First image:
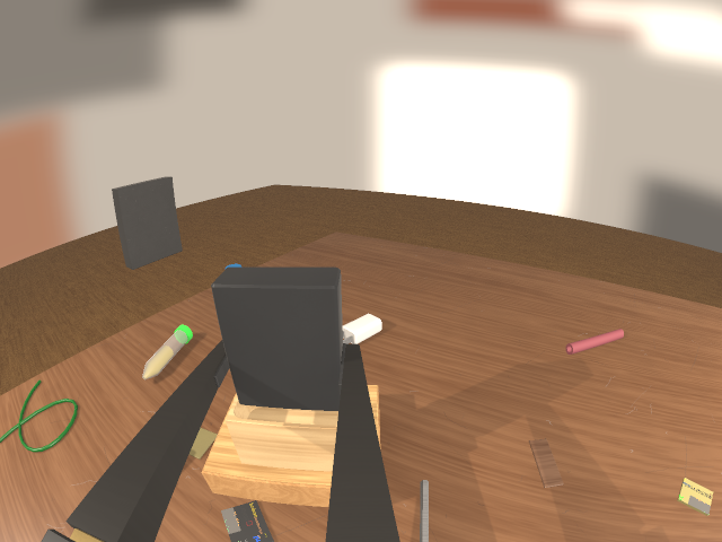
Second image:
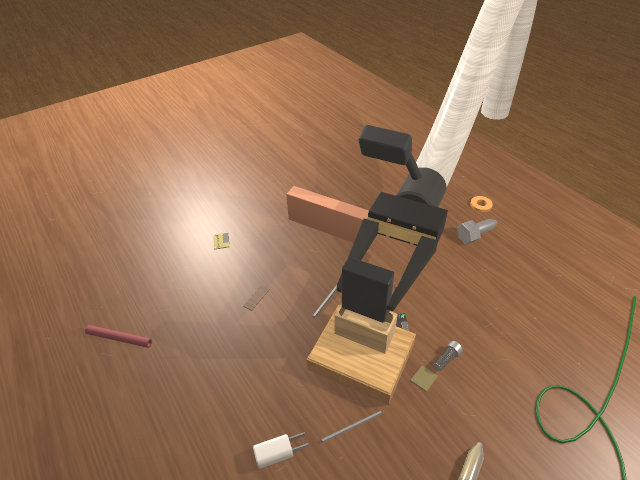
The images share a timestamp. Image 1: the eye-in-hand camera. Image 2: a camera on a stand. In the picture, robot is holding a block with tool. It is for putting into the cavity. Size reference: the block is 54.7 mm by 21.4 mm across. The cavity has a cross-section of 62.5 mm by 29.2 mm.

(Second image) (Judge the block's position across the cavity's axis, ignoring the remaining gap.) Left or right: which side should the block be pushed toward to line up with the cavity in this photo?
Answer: right

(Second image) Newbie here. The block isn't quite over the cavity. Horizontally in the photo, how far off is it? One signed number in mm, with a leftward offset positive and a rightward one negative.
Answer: +1 mm

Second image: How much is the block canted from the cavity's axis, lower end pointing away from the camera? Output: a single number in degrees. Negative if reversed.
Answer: 0

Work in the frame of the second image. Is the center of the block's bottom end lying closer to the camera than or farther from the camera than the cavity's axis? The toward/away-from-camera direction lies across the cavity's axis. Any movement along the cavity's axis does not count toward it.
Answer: Farther

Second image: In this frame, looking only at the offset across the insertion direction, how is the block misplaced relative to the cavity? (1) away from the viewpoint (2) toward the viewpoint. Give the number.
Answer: 1
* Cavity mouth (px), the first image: (291, 403)
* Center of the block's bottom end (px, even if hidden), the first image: (292, 396)
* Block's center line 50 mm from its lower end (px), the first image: (280, 314)
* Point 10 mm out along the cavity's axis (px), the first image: (289, 390)
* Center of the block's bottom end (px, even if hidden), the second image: (365, 309)
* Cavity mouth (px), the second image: (366, 314)
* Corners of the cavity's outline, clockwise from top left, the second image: (347, 296), (395, 314), (386, 333), (337, 314)
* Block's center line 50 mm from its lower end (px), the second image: (367, 281)
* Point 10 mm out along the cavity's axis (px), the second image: (366, 309)
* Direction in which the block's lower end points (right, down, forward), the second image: [0.03, 0.72, 0.70]
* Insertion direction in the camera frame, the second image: [0.03, 0.71, 0.70]
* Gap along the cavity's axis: 0.008 m
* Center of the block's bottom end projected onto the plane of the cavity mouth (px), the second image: (365, 312)
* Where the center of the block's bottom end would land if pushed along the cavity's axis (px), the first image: (294, 406)
